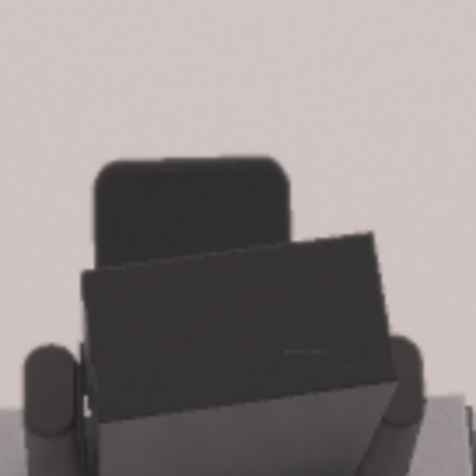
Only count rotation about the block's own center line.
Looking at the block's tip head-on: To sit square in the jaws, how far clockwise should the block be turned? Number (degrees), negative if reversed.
6
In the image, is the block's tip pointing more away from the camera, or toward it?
toward
